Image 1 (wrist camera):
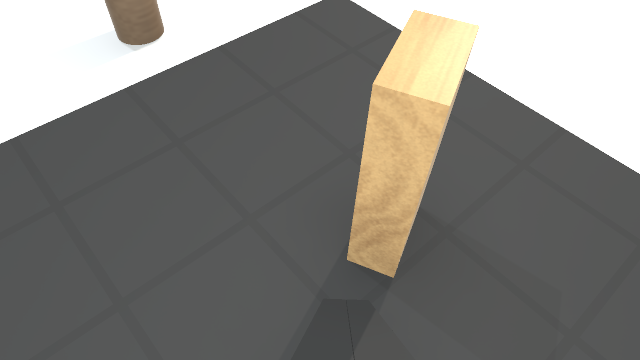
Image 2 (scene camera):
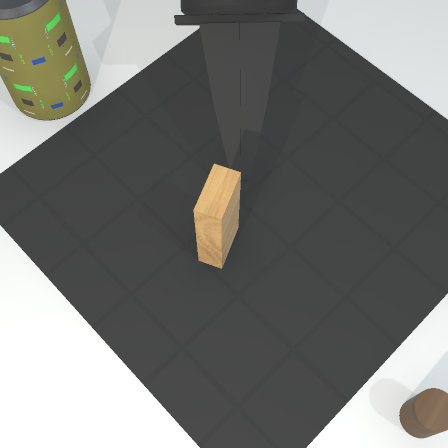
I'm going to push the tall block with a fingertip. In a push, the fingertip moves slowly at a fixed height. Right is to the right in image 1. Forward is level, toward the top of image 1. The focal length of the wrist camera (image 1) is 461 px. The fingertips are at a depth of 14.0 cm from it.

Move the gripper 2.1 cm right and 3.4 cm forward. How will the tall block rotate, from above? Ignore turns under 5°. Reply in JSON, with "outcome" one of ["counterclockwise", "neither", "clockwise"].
{"outcome": "counterclockwise"}

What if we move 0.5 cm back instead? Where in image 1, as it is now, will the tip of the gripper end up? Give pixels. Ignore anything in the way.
(345, 335)
